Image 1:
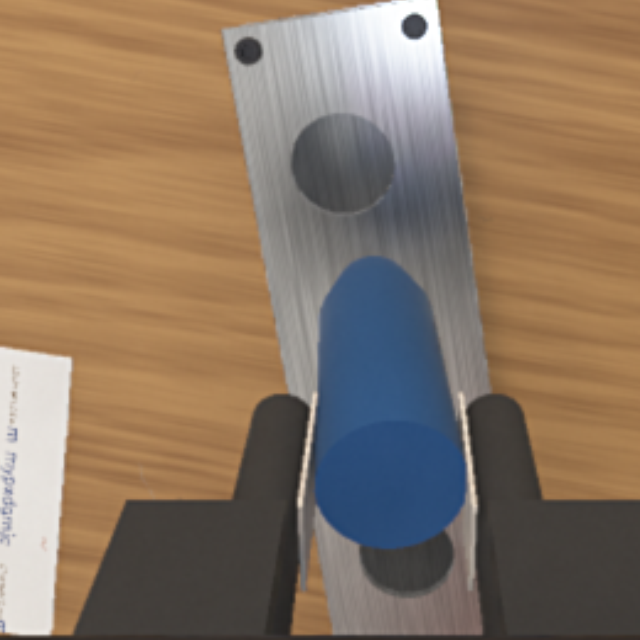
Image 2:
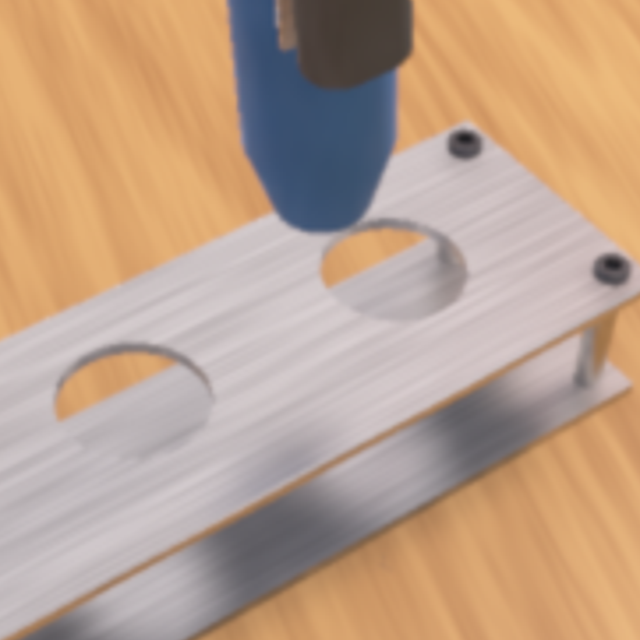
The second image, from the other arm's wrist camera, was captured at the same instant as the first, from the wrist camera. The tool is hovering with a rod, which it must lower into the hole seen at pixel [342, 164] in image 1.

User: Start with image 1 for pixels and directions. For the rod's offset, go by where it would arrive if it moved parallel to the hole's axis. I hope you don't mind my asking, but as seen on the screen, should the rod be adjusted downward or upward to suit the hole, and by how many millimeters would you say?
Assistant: Upward, 19 mm

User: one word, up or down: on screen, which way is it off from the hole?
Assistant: down

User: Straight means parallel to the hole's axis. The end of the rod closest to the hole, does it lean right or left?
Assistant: It leans left.

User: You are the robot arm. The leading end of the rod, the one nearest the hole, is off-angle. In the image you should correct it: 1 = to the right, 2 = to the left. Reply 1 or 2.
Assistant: 1

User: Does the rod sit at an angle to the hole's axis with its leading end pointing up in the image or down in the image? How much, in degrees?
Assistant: 8.0° up

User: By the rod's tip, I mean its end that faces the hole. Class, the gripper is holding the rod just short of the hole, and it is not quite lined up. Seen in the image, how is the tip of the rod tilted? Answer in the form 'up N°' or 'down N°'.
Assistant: up 8.0°
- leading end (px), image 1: (373, 289)
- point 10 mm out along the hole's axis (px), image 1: (337, 174)
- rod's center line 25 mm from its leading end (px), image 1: (379, 357)
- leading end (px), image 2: (321, 193)
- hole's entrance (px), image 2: (393, 268)
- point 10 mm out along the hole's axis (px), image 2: (398, 219)
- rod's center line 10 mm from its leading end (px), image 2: (319, 143)
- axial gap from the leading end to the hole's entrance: 2.9 cm
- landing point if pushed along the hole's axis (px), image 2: (313, 341)
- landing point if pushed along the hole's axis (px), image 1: (381, 247)
